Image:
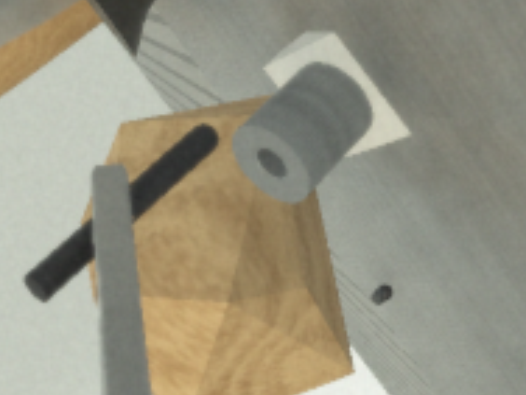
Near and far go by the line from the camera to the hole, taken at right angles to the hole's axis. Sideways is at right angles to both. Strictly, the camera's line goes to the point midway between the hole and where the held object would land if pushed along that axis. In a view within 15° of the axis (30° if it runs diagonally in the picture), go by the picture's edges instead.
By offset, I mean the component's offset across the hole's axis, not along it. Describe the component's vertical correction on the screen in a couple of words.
Move it down
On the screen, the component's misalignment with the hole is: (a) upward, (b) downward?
(a) upward
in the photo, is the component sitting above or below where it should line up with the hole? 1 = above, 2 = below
1
